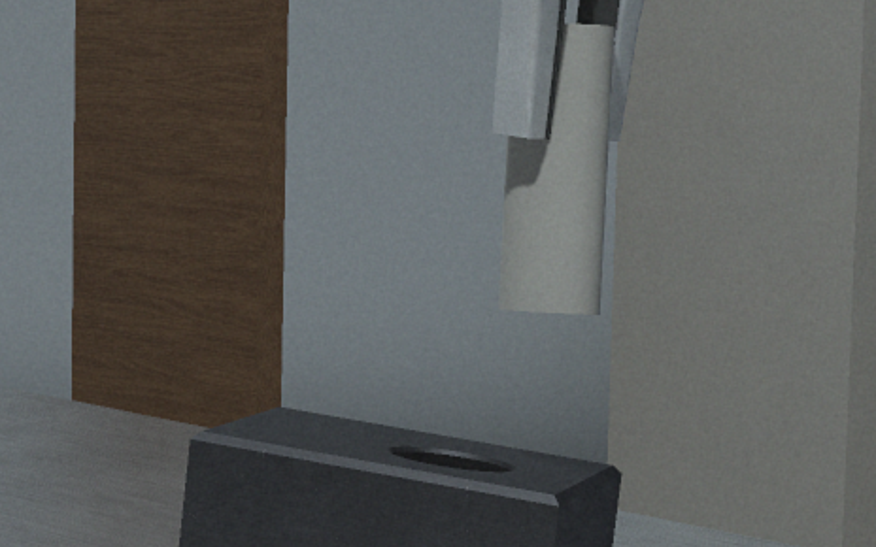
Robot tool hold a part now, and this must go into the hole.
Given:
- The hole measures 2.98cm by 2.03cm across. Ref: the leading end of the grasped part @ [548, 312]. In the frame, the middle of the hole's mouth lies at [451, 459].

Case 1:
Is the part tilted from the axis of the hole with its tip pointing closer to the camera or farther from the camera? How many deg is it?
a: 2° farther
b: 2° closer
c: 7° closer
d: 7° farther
c
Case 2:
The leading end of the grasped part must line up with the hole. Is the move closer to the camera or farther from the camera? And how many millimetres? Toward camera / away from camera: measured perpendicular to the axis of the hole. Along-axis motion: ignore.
Unclear from this view: probably between 3 mm farther and 14 mm farther. I'd look again from closer, or from another side.
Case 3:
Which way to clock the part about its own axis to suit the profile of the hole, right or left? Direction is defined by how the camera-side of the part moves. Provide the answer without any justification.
Right
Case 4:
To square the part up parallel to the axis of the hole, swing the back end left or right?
Right
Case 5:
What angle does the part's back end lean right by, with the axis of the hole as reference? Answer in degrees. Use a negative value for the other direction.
-4
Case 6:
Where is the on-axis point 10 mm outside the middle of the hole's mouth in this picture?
[456, 418]
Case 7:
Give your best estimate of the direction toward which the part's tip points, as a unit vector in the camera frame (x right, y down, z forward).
[-0.05, 1.00, 0.03]
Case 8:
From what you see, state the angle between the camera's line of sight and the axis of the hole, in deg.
80
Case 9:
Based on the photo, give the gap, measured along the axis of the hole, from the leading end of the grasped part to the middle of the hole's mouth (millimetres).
39
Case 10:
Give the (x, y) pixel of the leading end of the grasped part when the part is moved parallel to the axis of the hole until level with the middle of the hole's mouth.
[528, 474]
